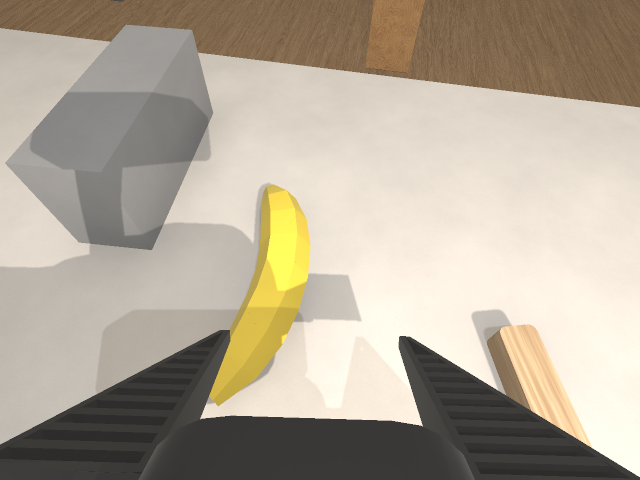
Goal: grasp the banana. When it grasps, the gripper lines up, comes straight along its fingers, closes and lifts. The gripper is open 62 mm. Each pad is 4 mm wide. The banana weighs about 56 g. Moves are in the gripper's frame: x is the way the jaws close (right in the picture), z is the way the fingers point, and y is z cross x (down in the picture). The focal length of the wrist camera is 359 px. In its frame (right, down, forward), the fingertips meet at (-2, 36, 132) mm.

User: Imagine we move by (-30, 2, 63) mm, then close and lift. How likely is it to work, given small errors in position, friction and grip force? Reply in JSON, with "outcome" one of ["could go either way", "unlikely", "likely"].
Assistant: {"outcome": "could go either way"}
